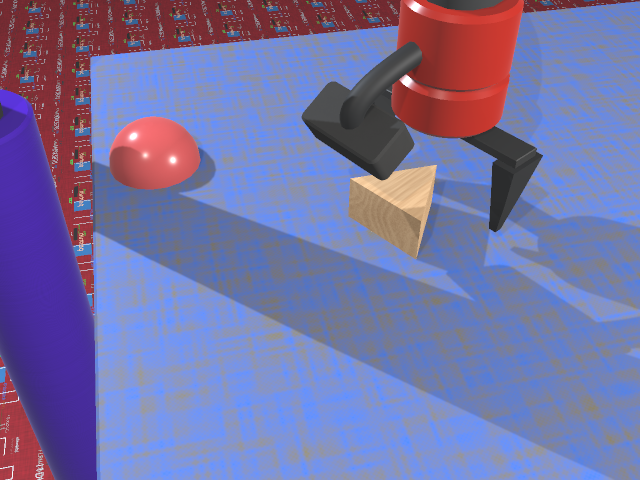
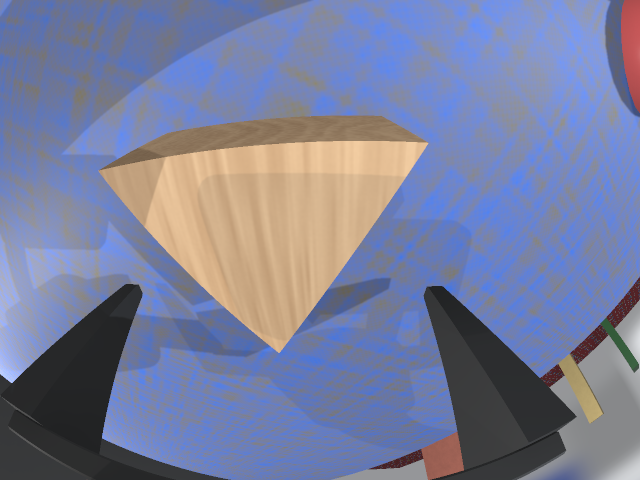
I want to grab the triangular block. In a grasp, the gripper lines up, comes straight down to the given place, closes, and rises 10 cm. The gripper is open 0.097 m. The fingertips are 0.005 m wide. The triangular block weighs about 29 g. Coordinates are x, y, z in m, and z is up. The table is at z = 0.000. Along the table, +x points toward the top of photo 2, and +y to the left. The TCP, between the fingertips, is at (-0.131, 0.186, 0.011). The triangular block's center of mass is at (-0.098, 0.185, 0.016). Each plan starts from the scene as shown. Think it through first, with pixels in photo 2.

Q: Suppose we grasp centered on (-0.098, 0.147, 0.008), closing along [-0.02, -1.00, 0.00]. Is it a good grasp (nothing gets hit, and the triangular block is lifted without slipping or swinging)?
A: Open fingertips: (230, 186) and (539, 198)
Their height above the table: 0.008 m
Way in: a finger hits the triangular block at (184, 242).
Answer: No

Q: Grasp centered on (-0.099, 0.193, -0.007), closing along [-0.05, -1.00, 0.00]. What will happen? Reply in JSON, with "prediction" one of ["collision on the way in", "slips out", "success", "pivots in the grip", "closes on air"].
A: Open fingertips: (121, 182) and (403, 182)
Their height above the table: -0.007 m
Way in: a finger hits the table at (420, 197).
Answer: {"prediction": "collision on the way in"}

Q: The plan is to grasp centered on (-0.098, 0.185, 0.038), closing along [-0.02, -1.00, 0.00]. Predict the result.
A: Open fingertips: (52, 258) and (507, 260)
Their height above the table: 0.038 m
Way in: clear.
Between the pads: nothing. They close 0.007 m short of it.
Answer: The fingers miss it, and close on air.
